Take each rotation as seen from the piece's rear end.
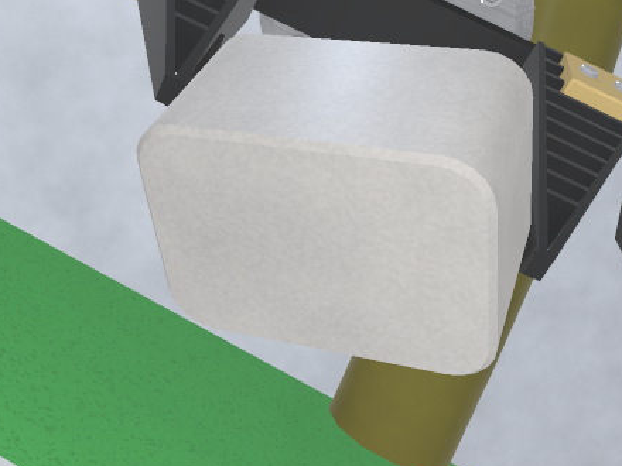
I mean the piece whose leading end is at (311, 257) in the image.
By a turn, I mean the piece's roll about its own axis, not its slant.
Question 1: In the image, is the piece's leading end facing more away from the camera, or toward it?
Toward

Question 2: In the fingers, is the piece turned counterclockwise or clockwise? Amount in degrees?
Clockwise, 29 degrees
